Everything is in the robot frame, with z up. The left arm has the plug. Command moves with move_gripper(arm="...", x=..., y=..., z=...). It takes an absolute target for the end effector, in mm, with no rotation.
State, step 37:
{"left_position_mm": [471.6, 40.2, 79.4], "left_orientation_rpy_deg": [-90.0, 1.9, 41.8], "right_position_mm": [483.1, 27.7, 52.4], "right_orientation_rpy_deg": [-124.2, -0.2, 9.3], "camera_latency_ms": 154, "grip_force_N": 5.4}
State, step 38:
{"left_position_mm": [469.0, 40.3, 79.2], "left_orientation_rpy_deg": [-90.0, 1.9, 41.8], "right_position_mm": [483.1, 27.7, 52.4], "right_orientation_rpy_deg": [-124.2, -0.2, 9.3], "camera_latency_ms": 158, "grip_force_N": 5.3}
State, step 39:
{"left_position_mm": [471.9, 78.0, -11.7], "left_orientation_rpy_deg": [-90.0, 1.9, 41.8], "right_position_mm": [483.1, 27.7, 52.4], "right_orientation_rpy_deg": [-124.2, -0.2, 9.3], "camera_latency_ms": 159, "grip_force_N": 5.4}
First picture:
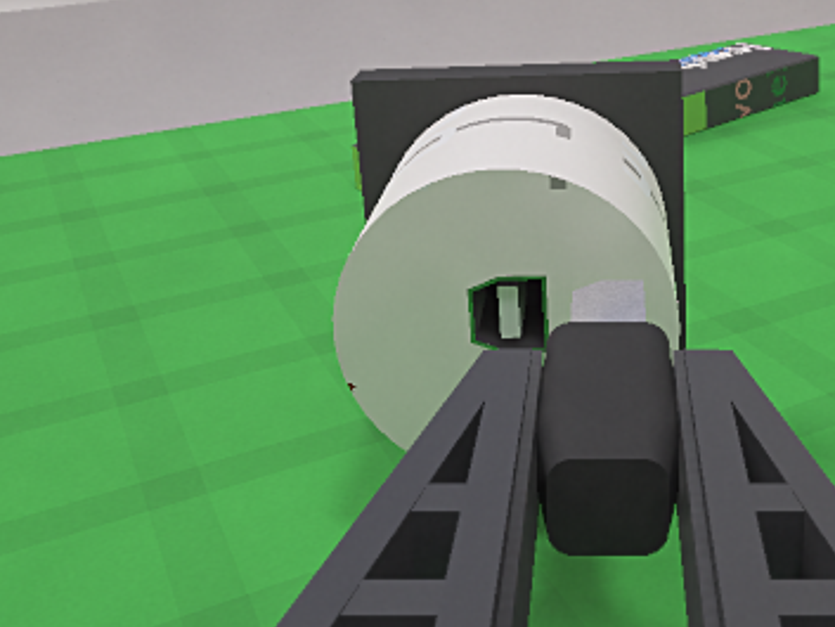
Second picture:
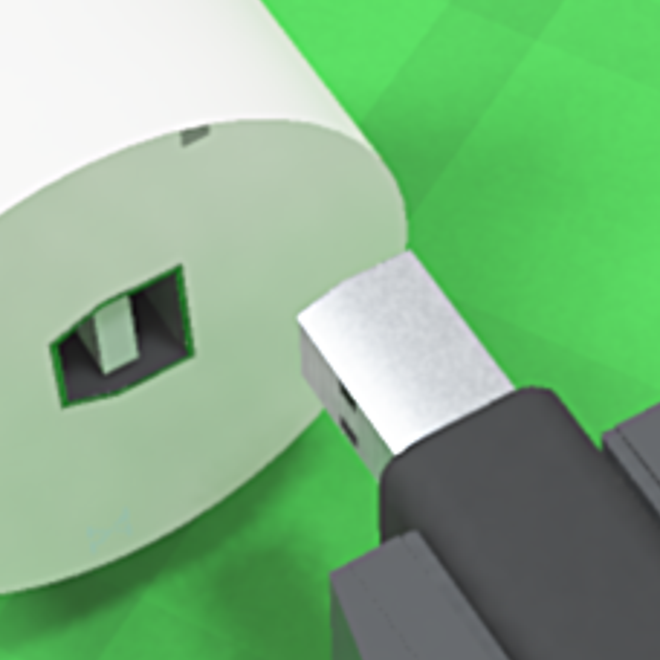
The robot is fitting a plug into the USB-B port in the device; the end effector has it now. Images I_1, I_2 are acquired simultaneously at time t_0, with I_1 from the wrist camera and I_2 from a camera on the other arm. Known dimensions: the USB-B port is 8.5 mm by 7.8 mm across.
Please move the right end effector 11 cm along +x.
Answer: move_gripper(arm="right", x=593.1, y=27.7, z=52.4)
